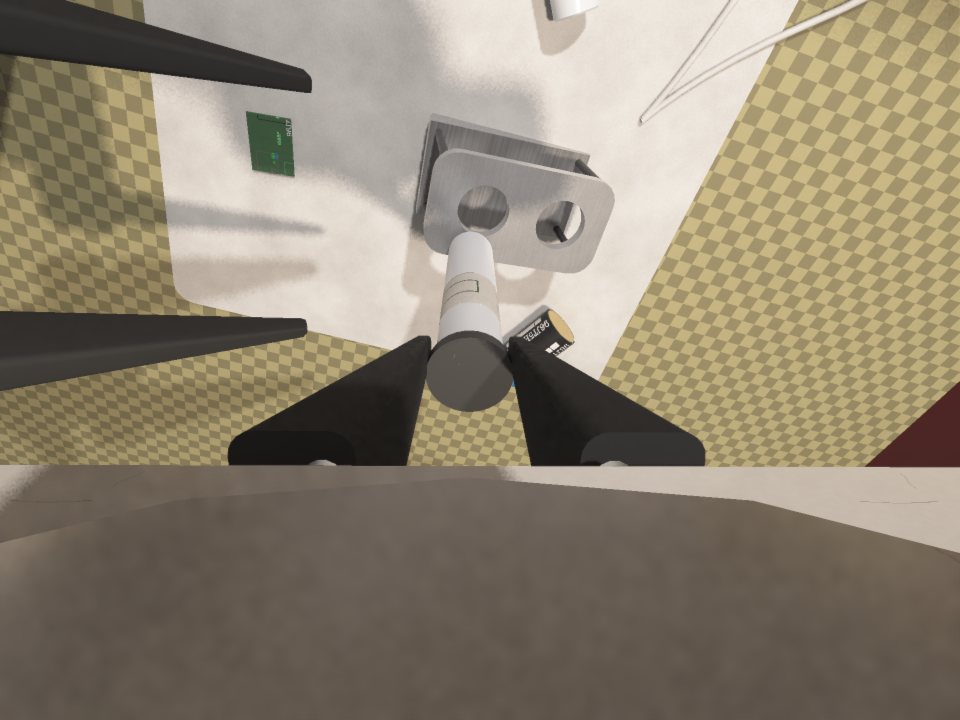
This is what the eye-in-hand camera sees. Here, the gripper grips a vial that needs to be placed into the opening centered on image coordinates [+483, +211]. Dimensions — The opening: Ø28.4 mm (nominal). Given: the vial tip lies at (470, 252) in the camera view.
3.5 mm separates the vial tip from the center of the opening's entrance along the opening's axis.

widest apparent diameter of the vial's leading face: 39 px
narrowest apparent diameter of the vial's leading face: 38 px
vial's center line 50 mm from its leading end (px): (470, 286)
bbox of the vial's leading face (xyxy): [450, 233, 490, 271]
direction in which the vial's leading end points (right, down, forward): [-0.01, -0.51, 0.86]
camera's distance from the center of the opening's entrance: 27.7 cm
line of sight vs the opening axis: 22 deg
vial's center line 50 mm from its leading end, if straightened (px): (482, 297)
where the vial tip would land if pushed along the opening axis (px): (469, 250)

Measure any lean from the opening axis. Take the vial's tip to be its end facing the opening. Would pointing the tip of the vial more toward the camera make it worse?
No

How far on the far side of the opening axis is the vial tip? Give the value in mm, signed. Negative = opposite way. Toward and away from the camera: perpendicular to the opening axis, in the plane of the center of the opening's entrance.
19

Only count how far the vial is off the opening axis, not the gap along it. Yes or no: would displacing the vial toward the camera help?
Yes

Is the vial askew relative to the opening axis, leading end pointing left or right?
right

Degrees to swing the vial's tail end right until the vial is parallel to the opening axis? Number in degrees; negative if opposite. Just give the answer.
4
